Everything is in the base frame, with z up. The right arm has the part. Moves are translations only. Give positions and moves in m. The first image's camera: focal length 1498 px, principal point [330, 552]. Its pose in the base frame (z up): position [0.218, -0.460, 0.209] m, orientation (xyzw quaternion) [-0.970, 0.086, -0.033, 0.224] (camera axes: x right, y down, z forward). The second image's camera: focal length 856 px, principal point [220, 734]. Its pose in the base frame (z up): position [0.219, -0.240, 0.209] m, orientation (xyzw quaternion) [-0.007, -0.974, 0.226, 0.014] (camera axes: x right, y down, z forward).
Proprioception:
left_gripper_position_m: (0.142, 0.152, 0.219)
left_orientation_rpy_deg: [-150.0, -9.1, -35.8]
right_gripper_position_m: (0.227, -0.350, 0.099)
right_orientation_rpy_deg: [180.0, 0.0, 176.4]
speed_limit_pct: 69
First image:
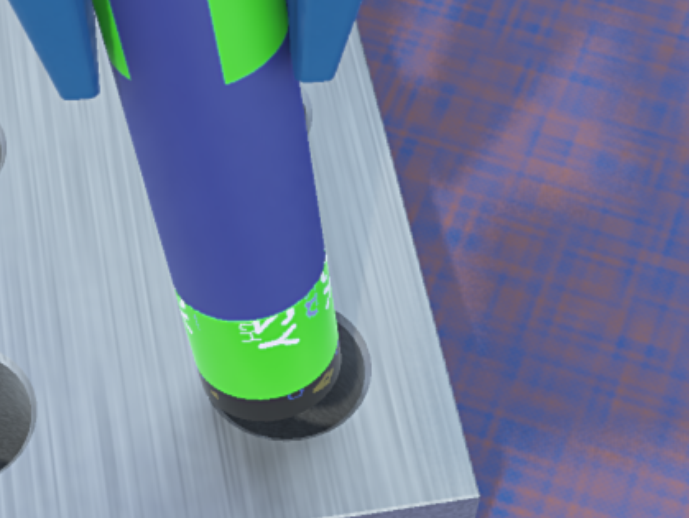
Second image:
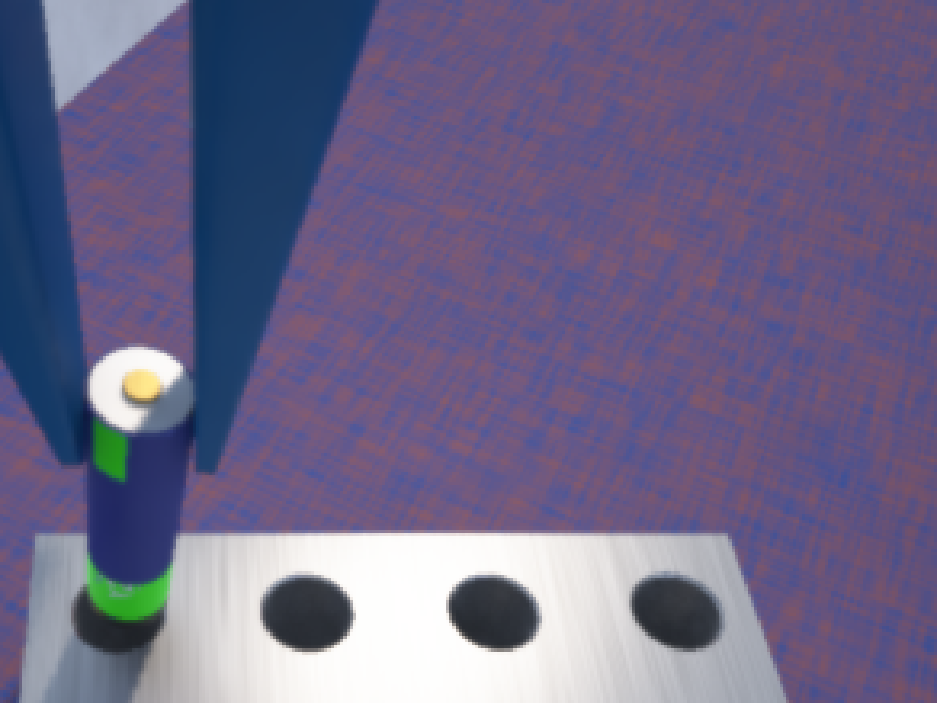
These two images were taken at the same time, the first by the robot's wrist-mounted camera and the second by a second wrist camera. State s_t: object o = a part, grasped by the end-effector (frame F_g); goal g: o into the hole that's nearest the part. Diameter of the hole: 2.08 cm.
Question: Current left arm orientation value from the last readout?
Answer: [-150.0, -9.1, -35.8]
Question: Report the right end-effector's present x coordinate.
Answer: 0.227 m
